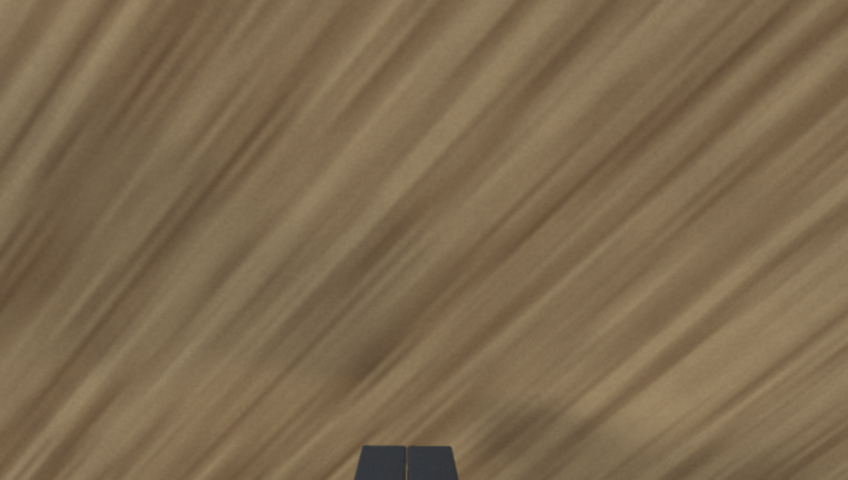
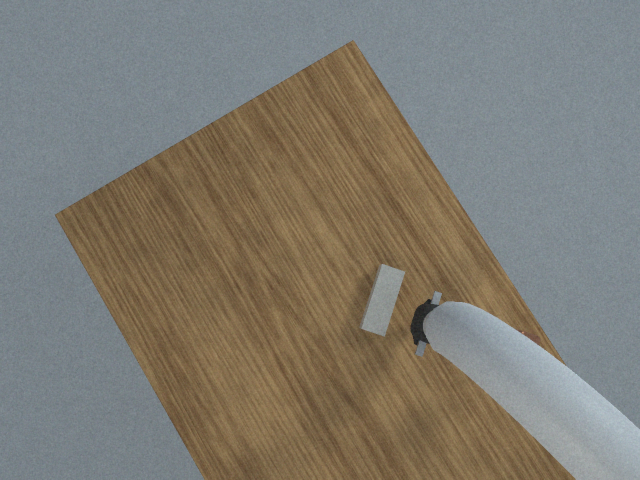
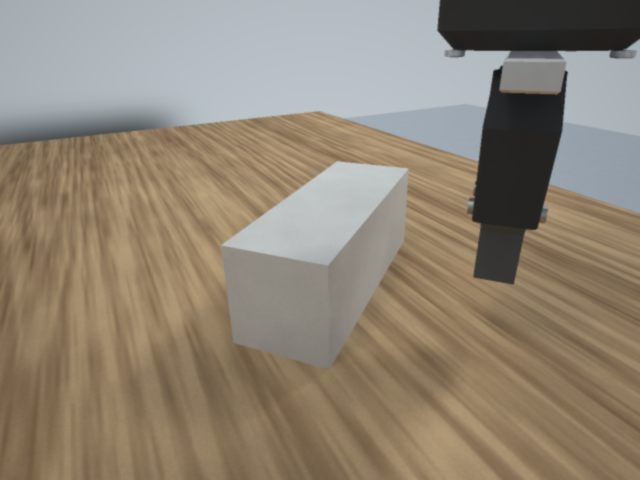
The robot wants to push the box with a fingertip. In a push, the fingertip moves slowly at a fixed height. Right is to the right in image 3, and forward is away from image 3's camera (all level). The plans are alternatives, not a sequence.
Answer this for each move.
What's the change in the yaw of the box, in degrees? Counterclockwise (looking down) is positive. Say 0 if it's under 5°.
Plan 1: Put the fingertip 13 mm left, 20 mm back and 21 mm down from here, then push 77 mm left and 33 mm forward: -51
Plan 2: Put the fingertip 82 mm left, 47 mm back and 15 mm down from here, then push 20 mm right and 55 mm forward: 0
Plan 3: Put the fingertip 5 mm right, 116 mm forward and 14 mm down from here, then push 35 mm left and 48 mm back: 0
